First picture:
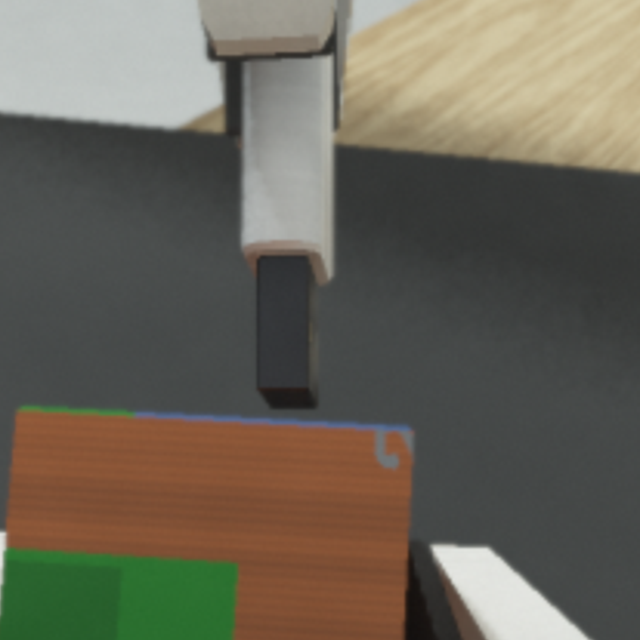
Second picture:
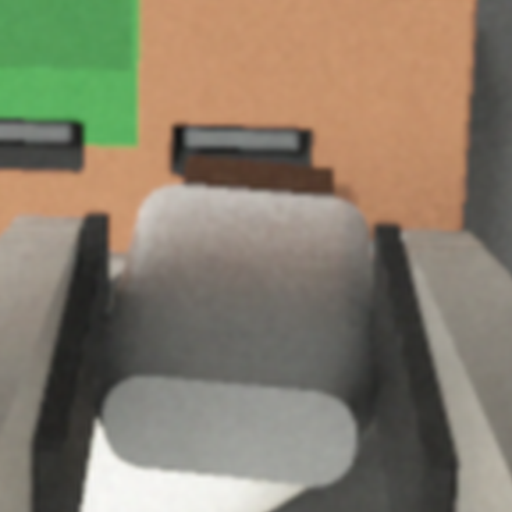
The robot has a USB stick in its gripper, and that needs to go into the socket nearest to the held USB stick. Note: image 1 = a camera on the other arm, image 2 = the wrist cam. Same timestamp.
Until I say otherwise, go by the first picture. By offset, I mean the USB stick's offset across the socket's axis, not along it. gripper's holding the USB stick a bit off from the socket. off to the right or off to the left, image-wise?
to the left

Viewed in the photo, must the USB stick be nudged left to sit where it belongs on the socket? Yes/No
No

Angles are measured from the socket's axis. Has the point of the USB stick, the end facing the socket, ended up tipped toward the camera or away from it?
Away from it

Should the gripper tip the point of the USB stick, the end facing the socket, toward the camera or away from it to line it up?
Toward the camera

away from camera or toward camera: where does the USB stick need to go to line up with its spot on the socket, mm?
toward camera, 1.5 mm

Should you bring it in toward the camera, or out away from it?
In toward the camera

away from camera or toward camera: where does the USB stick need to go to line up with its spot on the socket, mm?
toward camera, 1.5 mm

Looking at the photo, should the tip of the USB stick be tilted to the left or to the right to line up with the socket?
To the left.

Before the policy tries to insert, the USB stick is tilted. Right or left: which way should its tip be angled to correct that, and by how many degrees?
Left, 3 degrees
